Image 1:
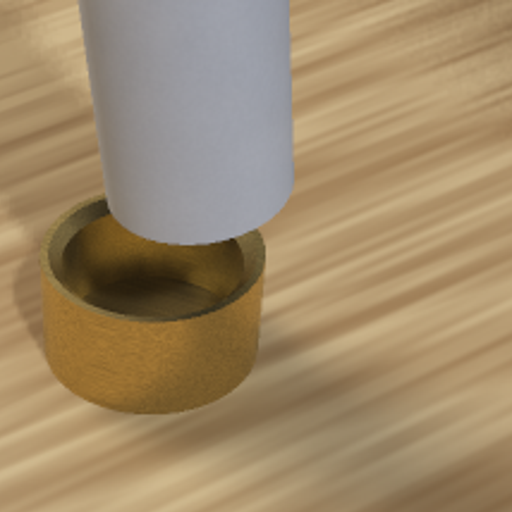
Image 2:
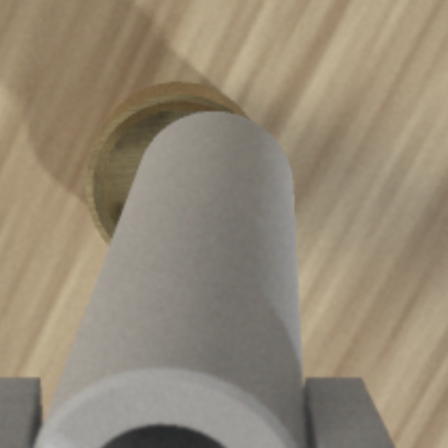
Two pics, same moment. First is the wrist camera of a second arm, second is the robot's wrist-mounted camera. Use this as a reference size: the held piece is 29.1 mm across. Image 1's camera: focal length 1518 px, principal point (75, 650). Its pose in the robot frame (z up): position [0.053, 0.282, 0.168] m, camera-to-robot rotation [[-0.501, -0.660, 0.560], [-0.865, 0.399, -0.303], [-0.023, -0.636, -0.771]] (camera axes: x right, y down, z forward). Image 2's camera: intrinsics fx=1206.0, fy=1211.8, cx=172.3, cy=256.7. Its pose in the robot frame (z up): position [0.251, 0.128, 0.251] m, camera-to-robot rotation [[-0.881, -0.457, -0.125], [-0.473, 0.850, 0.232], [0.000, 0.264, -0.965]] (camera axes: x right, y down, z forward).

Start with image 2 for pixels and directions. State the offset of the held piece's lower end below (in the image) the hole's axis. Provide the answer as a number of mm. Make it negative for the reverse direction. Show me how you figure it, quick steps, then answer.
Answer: Leading end at (214, 188), hole at (178, 187)
Gap along the axis ≈ 13.0 mm
Pushed straight in, it lands at (212, 174)
Its miss has a component of 13.2 px up in the image
Scale that way ≈ 5.03 px/mm
Offset = 13.2 / 5.03 = 2.6 mm
Answer: -2.6

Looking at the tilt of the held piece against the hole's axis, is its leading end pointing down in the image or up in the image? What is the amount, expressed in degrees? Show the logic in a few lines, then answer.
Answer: Leading end at (214, 188)
50 mm back along its center line: (198, 289)
If it were straight, that would be at (226, 260)
The difference has a component of 29.4 px down in the image
At about 6.61 px/mm, that's 29.4 / 6.61 = 4.4 mm
Its tail end leans asin(4.4 / 50) = 5° that way, so its leading end points up in the image
Answer: 5° up

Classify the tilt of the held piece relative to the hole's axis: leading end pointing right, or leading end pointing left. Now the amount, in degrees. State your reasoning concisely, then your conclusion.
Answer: Leading end at (214, 188)
50 mm back along its center line: (198, 289)
If it were straight, that would be at (226, 260)
The difference has a component of 26.8 px left
At about 6.84 px/mm, that's 26.8 / 6.84 = 3.9 mm
Its tail end leans asin(3.9 / 50) = 4° that way, so its leading end points right
Answer: 4° right

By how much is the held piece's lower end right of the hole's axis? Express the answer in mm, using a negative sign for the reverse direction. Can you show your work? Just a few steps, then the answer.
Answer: Leading end at (214, 188), hole at (178, 187)
Gap along the axis ≈ 13.0 mm
Pushed straight in, it lands at (212, 174)
Its miss has a component of 33.7 px right
Scale that way ≈ 5.1 px/mm
Offset = 33.7 / 5.1 = 6.6 mm
Answer: 6.6
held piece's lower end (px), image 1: (199, 185)
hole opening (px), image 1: (152, 251)
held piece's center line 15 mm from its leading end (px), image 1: (192, 99)
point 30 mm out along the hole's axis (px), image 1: (155, 80)
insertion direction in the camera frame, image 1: [0.02, 0.64, 0.77]
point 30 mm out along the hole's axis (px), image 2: (179, 223)
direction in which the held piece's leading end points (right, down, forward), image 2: [0.08, -0.35, 0.93]
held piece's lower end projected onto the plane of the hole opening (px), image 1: (196, 255)

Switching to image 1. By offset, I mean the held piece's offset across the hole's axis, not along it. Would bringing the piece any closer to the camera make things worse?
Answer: Yes

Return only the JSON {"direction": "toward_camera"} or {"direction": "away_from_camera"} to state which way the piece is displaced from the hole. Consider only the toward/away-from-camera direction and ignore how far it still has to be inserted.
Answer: {"direction": "toward_camera"}

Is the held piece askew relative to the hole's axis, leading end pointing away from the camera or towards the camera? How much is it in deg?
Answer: 2° away
